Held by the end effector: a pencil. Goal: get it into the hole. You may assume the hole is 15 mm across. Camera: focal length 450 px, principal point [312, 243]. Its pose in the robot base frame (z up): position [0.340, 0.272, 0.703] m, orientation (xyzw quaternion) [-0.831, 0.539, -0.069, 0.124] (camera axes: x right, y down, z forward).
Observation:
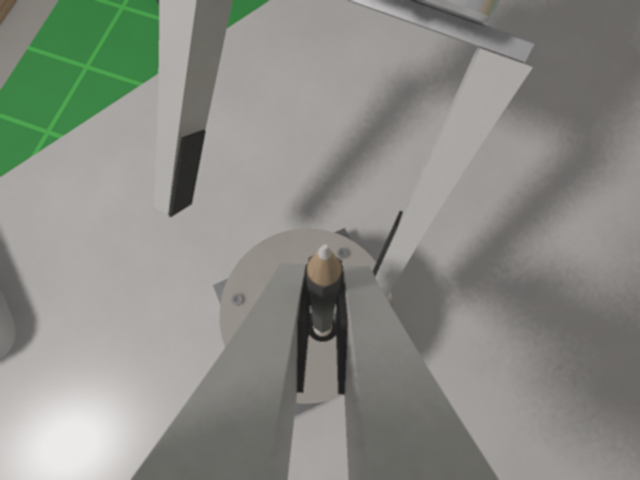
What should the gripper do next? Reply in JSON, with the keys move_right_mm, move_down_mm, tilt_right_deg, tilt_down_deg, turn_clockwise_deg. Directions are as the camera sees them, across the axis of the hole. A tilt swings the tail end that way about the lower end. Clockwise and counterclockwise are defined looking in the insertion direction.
{"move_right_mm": 0.0, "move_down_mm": -1.1, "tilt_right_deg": 0, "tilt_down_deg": 0, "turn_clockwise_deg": 0}

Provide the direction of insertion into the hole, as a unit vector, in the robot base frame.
[0.00, 0.00, -1.00]

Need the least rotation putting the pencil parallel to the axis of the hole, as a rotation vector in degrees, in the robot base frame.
[0, 0, 0]

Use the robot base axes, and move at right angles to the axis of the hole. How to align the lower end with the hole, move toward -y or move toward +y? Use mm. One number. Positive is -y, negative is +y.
-0.5

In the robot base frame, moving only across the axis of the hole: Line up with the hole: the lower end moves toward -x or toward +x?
+x

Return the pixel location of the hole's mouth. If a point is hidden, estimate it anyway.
[322, 325]

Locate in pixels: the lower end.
[322, 327]

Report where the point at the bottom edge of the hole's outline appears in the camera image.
[322, 342]

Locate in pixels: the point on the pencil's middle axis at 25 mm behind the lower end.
[322, 320]

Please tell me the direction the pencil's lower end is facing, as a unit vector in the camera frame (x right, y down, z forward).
[0.02, 0.28, 0.96]

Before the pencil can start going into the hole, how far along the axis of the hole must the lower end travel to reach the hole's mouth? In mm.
Unclear when looking along the axis: roughly 0 to 9 mm. A side view would settle it.

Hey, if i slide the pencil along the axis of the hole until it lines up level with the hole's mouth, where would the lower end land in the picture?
[322, 327]

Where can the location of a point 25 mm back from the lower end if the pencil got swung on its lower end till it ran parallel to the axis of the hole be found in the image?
[322, 320]
